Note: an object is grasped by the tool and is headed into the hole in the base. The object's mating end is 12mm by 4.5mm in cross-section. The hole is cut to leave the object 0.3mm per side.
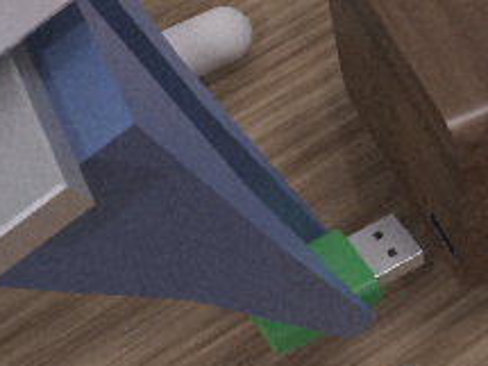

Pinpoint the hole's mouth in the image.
[442, 234]

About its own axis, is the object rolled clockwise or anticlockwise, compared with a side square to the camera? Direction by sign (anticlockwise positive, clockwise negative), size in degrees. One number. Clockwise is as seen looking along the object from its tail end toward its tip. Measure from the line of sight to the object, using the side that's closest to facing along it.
32

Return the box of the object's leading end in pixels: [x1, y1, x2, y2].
[393, 211, 425, 263]

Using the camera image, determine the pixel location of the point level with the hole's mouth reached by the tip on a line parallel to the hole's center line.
[442, 223]

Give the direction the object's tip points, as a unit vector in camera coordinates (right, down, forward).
[0.82, -0.48, 0.31]

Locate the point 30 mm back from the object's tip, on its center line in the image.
[283, 306]

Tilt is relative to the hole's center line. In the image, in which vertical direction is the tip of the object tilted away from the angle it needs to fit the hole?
Up

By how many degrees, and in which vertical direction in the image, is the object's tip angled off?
5° up

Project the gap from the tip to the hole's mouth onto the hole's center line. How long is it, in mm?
8 mm

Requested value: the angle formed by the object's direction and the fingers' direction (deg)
66°

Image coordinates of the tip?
[409, 237]

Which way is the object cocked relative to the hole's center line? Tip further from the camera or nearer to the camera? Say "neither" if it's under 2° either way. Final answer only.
Further

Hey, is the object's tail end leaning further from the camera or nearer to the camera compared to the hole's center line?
Nearer

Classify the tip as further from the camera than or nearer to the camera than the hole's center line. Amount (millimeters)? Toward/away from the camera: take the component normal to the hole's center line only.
Hard to tell from this view: somewhere between 11 mm nearer and 0 mm. A closer look or another angle would help.
